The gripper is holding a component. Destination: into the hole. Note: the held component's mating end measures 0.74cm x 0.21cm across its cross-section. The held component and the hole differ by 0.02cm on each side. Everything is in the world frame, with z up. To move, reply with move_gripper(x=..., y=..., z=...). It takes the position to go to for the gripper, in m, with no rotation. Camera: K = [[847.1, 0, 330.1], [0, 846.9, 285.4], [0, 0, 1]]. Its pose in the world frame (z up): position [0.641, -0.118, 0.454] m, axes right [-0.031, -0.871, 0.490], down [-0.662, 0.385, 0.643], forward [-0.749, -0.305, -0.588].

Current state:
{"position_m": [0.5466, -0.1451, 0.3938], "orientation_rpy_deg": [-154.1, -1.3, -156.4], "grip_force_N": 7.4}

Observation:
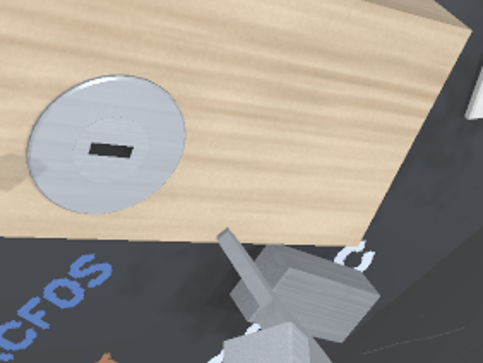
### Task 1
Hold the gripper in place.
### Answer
move_gripper(x=0.5466, y=-0.1451, z=0.3938)

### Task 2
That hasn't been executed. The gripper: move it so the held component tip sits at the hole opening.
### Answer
move_gripper(x=0.5462, y=-0.1369, z=0.3643)
